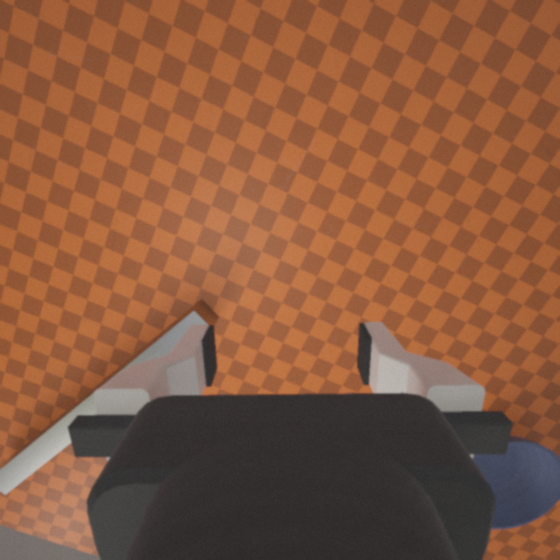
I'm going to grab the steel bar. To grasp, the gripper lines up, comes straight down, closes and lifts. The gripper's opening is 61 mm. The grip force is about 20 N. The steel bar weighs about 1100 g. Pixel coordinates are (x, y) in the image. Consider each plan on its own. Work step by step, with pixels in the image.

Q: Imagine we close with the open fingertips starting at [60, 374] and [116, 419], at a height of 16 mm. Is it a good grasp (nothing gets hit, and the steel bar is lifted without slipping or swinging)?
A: Way in: clear.
The fingers overlap it by 11 mm from their tips.
Width at the pads: 21 mm
Once gripped, the pads press on it head-on.
Weight: about 1100 g
Center of mass: [98, 401], 1 mm horizontally from the middle of where it's gripped
The pads can hold that.
Answer: Yes

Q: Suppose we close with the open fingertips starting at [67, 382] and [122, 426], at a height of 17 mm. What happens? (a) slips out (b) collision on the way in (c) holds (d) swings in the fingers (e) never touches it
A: Way in: clear.
The fingers overlap it by 9 mm from their tips.
Width at the pads: 21 mm
Once gripped, the pads press on it head-on.
Weight: about 1100 g
Center of mass: [98, 401], 1 mm horizontally from the middle of where it's gripped
The pads can hold that.
Answer: c

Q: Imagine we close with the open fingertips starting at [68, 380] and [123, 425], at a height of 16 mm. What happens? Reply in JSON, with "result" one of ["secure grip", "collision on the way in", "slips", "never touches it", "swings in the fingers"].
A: Way in: clear.
The fingers overlap it by 11 mm from their tips.
Width at the pads: 21 mm
Once gripped, the pads press on it head-on.
Weight: about 1100 g
Center of mass: [98, 401], 1 mm horizontally from the middle of where it's gripped
The pads can hold that.
Answer: {"result": "secure grip"}

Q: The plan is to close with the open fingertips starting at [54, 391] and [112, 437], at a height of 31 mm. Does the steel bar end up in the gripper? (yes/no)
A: Way in: clear.
Between the pads: nothing. They close 5 mm short of it.
Answer: no

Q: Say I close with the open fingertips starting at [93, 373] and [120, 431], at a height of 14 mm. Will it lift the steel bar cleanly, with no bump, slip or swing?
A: Way in: clear.
The fingers overlap it by 12 mm from their tips.
Width at the pads: 32 mm
Once gripped, the pads press on it about 25° from head-on.
Weight: about 1100 g
Center of mass: [98, 401], 8 mm horizontally from the middle of where it's gripped
That's more twist than the pads can resist.
Answer: No.

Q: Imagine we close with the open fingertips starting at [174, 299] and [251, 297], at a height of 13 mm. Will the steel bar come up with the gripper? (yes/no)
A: Way in: clear.
The fingers overlap it by 13 mm from their tips.
They only catch its edge, so the first finger pushes it aside.
Answer: no
